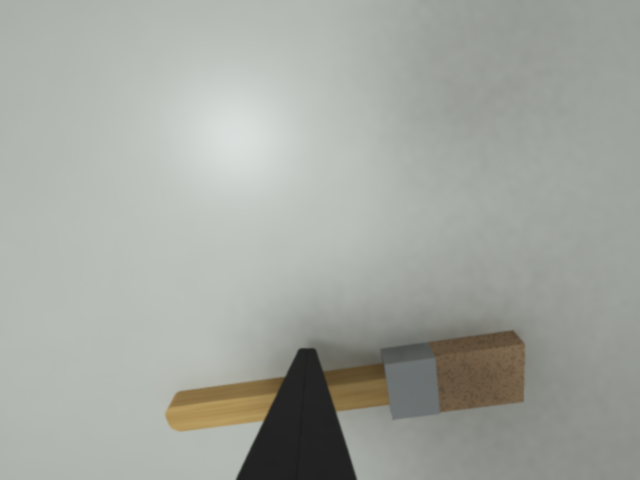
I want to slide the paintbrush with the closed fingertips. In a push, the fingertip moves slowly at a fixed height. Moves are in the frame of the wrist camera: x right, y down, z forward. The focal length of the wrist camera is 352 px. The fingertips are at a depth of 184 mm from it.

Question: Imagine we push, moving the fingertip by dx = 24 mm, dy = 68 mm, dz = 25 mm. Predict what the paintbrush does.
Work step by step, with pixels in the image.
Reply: The push goes from (307, 350) to (349, 452).
In the image, it goes mostly down.
The center of mass is at (368, 386).
The push's line passes left of the center of mass.
Pushing down, left of the center of mass, turns it counterclockwise.
Answer: It slides, and turns counterclockwise by about 35° (seen from above).

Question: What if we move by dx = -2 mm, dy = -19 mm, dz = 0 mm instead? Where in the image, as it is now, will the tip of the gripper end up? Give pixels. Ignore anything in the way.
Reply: (303, 315)

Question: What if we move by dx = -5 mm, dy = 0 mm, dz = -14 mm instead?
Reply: (296, 360)

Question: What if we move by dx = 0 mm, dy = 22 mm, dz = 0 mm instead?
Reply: (307, 393)
